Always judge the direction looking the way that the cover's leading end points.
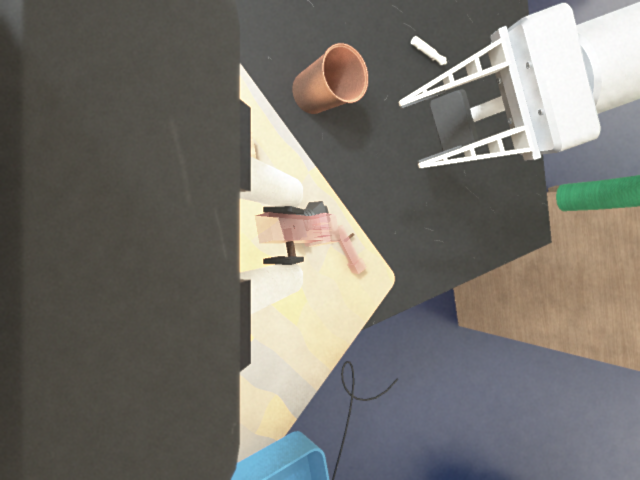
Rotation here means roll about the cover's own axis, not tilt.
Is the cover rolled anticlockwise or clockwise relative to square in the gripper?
Anticlockwise
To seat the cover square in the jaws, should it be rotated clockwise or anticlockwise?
Clockwise
